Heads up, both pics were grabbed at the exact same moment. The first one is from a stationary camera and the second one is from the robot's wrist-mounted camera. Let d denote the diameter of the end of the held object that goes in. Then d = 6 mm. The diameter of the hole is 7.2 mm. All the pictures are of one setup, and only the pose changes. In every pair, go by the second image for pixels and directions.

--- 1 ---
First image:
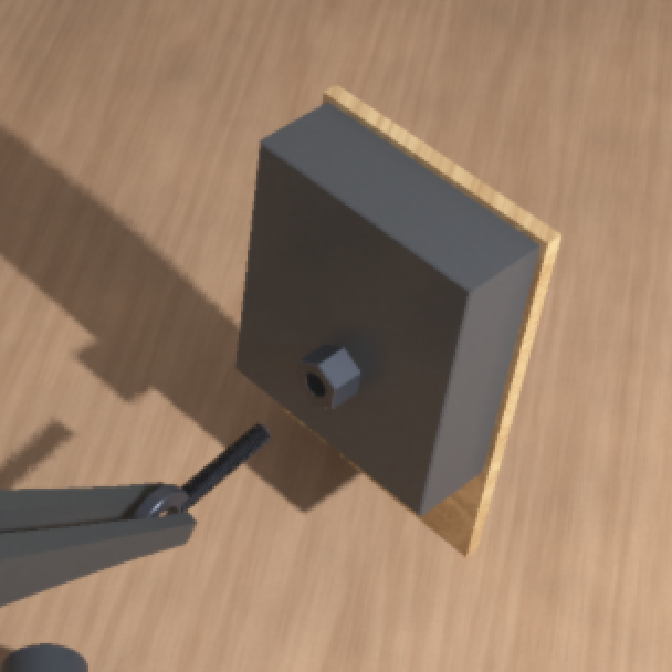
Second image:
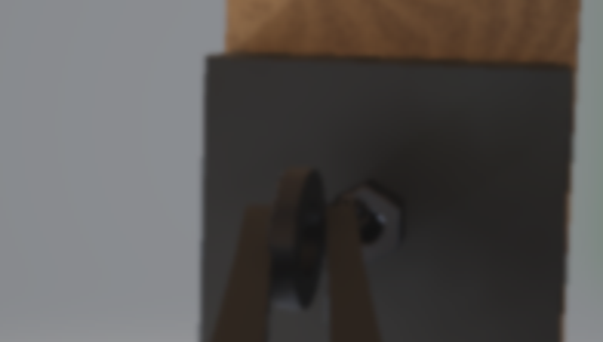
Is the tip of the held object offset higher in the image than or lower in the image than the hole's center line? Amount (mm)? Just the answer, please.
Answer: 6 mm higher

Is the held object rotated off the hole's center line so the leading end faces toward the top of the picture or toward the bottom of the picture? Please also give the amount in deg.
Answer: 5 degrees down

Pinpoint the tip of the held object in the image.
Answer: x=353, y=213

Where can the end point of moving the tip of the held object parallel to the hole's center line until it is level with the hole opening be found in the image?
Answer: x=366, y=196

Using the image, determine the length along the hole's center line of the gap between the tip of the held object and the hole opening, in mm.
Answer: 18

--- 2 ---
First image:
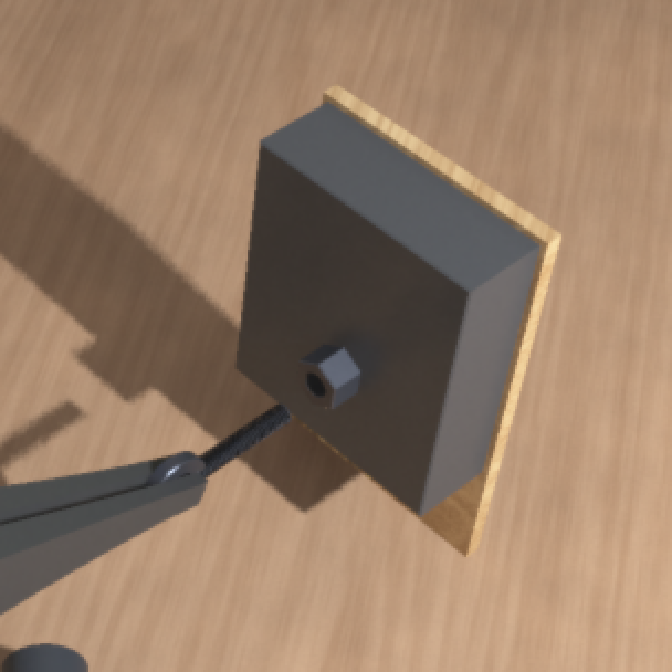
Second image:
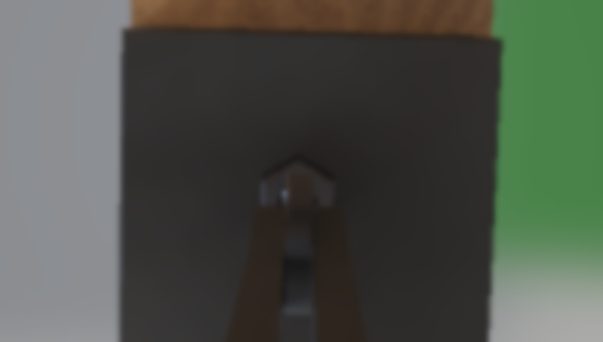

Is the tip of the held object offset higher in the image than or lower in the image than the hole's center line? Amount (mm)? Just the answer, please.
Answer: 3 mm higher

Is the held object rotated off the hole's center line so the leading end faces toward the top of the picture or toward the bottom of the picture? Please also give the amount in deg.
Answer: 0 degrees

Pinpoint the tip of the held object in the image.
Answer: x=300, y=194

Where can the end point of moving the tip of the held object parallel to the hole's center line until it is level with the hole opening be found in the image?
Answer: x=300, y=184

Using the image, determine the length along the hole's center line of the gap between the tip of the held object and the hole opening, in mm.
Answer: 11

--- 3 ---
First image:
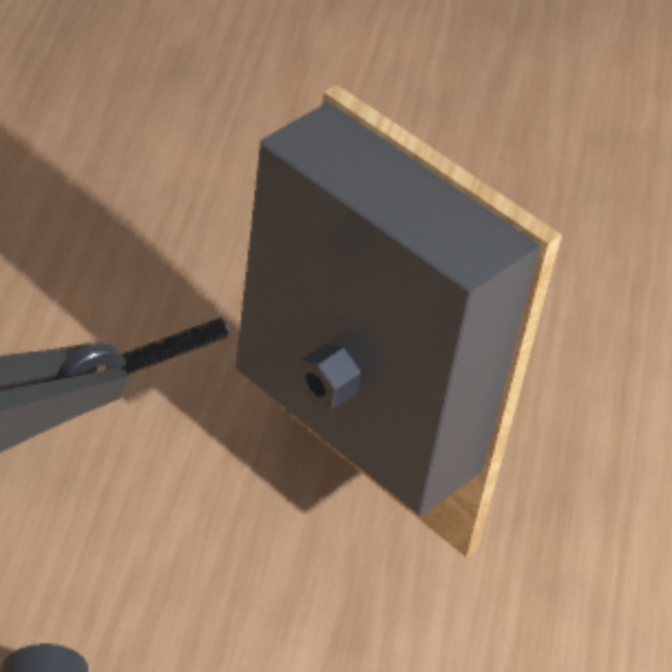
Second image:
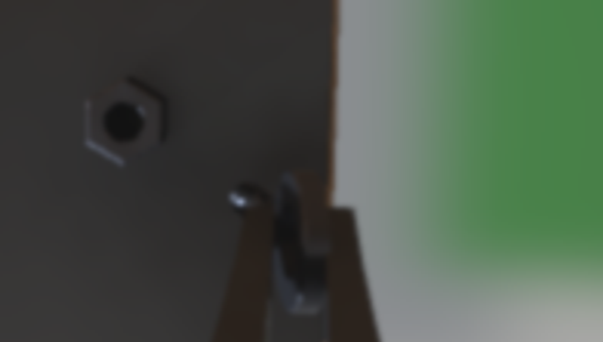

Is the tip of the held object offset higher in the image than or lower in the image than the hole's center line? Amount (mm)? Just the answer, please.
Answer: 12 mm lower

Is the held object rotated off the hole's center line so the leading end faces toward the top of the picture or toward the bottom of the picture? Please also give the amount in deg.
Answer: 1 degree down

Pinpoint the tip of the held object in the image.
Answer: x=247, y=198

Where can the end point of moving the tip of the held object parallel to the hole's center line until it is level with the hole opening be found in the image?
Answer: x=250, y=188

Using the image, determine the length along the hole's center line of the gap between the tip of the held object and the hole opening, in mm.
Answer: 12

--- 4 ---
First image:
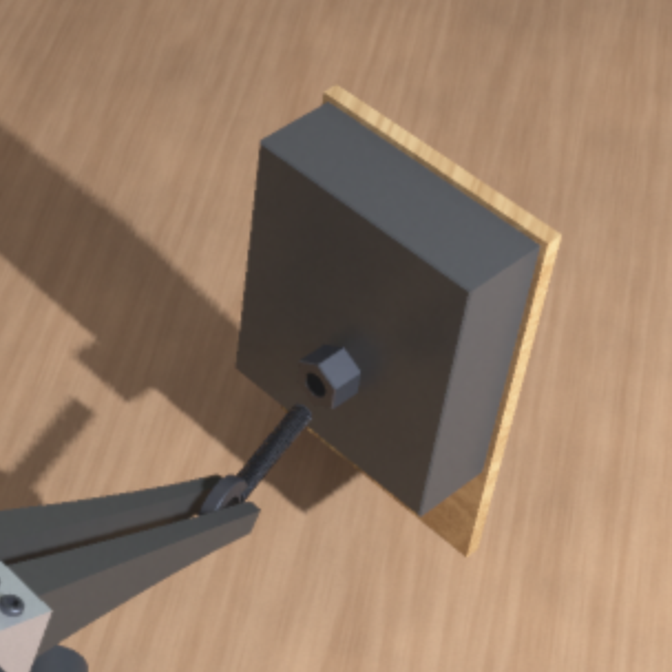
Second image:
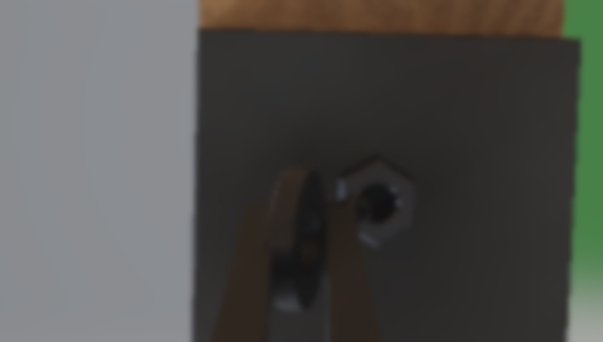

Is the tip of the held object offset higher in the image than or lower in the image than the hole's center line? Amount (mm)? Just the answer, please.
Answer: 0 mm

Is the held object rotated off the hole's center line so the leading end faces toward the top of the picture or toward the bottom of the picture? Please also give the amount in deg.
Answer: 4 degrees down

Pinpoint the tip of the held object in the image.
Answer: x=354, y=211

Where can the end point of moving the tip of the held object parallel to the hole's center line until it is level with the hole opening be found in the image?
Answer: x=352, y=203

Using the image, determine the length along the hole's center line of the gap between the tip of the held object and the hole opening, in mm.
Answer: 9
